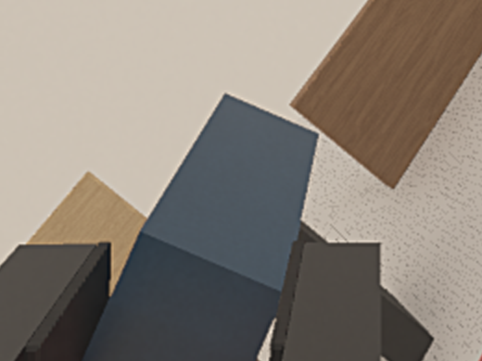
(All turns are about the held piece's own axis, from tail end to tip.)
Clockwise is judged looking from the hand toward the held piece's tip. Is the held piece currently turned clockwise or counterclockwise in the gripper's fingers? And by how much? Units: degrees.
clockwise, 23°
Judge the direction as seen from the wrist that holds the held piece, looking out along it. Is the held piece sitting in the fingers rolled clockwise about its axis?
yes
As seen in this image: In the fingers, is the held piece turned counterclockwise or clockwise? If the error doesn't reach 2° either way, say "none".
clockwise
